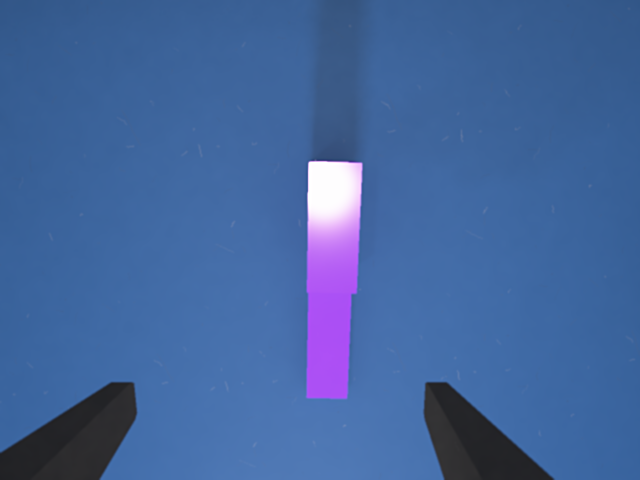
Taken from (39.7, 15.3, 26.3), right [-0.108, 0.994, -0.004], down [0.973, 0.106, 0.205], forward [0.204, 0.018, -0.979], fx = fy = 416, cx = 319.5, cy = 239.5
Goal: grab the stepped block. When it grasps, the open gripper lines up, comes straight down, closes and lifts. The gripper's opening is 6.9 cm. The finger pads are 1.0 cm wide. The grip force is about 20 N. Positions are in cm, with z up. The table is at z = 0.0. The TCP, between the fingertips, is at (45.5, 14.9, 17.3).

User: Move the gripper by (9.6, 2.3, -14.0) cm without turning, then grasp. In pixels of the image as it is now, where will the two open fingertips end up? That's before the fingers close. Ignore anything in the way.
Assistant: (270, 409) and (382, 409)

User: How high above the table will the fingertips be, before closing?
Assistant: 3.3 cm

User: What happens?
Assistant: The fingers miss it, and close on air.
